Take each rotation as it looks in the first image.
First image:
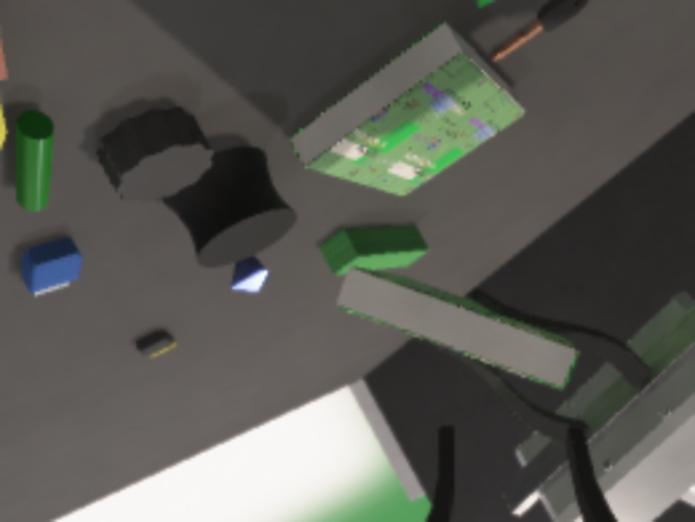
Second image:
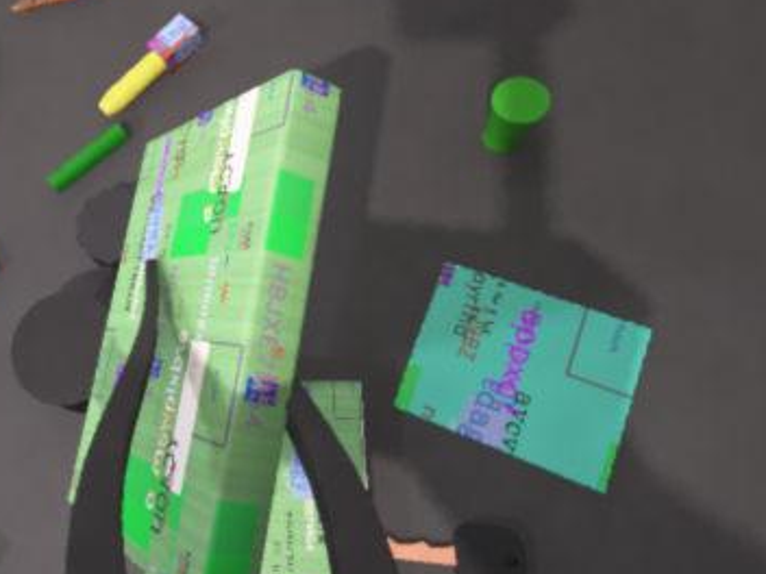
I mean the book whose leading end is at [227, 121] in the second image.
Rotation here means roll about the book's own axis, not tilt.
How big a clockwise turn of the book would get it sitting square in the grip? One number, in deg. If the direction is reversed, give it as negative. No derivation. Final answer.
+23.4
